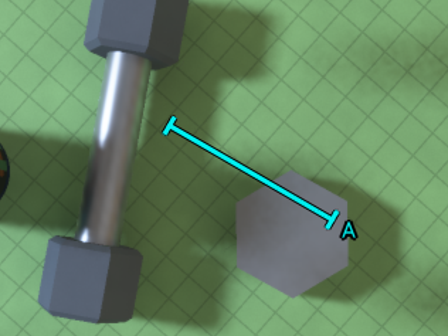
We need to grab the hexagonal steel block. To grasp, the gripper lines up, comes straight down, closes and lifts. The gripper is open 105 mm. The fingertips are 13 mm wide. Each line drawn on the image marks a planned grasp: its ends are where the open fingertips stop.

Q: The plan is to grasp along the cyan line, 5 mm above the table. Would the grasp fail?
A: Yes
